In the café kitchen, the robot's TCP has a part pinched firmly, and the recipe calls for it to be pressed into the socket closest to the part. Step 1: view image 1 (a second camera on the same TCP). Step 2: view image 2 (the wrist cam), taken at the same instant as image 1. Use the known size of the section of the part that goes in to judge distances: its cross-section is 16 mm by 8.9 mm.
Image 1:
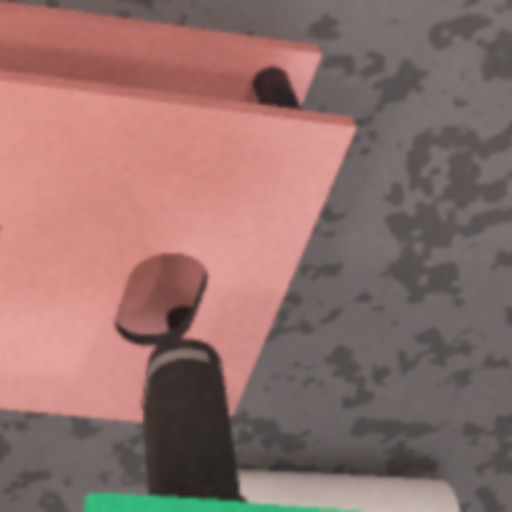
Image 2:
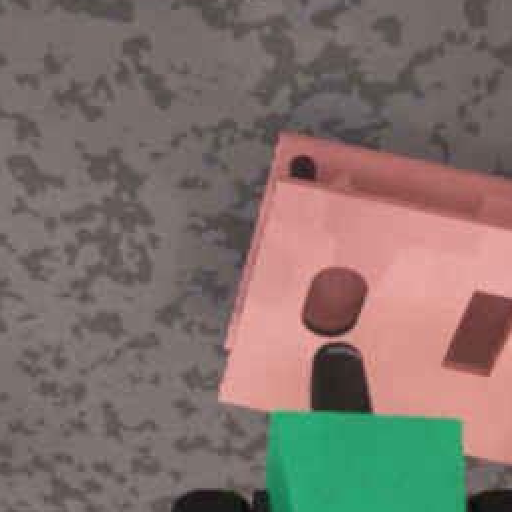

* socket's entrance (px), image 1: x=160, y=300
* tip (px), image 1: x=180, y=378
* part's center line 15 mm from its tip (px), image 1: x=193, y=502
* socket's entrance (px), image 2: x=333, y=302
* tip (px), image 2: x=335, y=374
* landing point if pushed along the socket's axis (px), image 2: x=333, y=315
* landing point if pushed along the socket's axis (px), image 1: x=161, y=284
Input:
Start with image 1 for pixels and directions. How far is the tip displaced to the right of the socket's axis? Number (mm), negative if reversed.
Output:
0.5
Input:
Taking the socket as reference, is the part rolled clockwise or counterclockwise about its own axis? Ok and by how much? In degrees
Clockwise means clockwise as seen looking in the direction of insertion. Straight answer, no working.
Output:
counterclockwise, 9 degrees
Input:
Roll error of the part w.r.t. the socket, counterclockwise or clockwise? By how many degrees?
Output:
counterclockwise, 9 degrees
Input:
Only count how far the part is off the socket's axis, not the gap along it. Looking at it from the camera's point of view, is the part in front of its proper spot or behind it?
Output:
front
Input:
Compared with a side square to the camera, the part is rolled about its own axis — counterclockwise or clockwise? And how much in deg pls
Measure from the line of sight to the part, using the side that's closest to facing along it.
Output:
clockwise, 10 degrees
